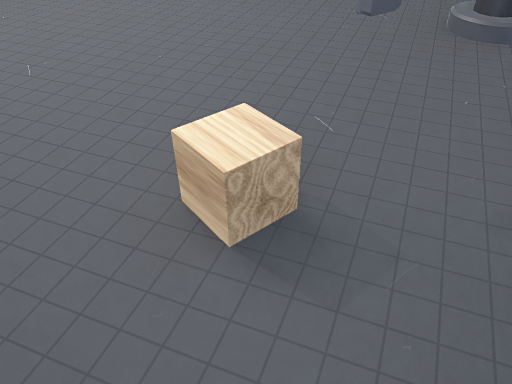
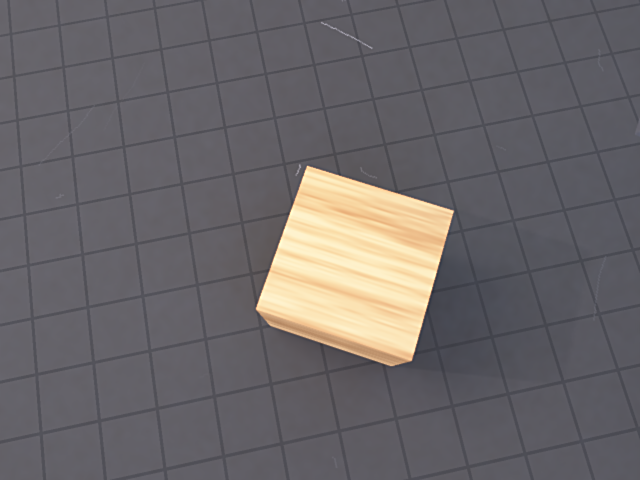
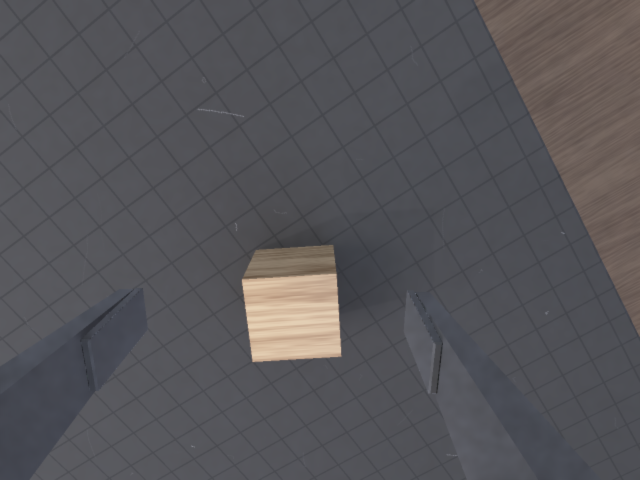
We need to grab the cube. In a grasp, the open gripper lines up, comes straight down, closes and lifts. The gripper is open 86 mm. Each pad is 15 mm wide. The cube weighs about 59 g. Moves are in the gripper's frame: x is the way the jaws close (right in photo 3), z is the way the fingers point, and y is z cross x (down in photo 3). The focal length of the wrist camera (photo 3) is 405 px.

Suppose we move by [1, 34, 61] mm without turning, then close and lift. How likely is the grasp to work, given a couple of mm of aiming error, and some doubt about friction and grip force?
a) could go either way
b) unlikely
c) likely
a

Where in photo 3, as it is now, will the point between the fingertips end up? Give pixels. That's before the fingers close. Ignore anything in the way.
[290, 316]

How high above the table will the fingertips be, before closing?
46 mm

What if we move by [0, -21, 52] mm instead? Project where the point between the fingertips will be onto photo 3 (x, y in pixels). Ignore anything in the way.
[286, 213]

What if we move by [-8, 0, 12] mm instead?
[257, 294]

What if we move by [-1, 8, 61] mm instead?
[287, 266]

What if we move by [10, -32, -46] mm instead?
[298, 269]

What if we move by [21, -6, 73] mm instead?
[332, 233]

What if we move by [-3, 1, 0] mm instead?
[266, 313]

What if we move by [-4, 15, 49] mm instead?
[278, 289]

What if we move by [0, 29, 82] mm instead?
[291, 290]
